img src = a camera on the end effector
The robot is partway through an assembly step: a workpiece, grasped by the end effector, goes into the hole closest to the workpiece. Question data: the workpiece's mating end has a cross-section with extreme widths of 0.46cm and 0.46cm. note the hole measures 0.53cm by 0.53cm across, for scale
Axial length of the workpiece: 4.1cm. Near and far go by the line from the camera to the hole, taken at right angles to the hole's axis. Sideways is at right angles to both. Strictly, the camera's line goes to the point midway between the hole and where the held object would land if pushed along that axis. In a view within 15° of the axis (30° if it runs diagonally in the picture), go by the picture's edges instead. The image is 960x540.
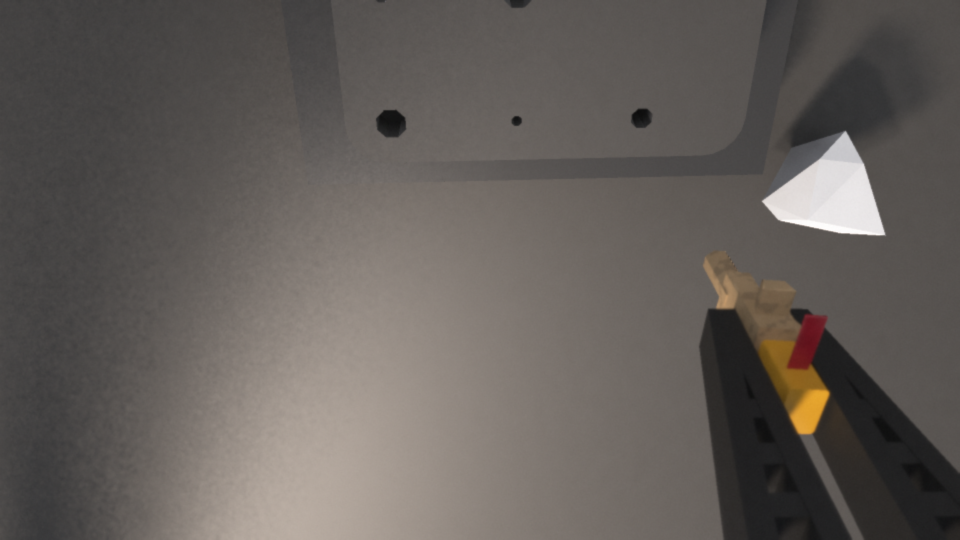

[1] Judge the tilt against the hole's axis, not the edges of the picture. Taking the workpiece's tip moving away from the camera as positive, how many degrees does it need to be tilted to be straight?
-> -2°
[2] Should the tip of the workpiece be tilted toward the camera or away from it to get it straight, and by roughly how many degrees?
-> Toward the camera, 2°
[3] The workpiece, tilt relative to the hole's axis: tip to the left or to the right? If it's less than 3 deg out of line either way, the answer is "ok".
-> ok
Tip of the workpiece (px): (716, 261)
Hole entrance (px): (641, 118)
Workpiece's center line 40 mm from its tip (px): (799, 407)
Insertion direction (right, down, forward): [-0.02, -0.54, 0.84]
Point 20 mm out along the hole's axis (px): (658, 150)
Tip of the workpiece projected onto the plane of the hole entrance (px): (641, 118)
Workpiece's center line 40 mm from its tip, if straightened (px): (797, 416)
